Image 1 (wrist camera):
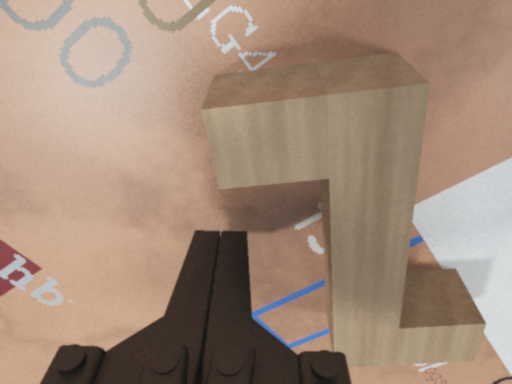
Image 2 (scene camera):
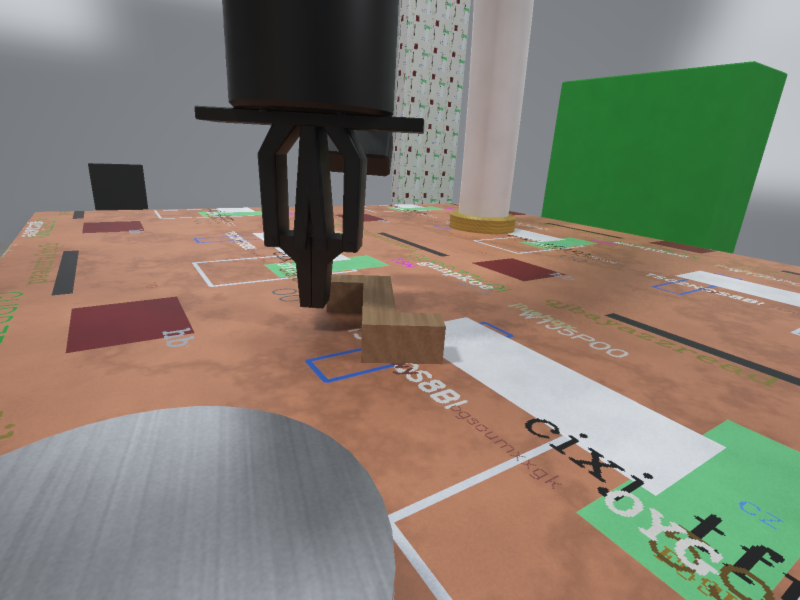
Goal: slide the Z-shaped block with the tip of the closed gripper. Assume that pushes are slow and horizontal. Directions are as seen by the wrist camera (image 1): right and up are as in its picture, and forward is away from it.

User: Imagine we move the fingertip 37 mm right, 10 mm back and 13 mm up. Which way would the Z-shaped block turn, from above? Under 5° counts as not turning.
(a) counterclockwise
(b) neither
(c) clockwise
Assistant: c
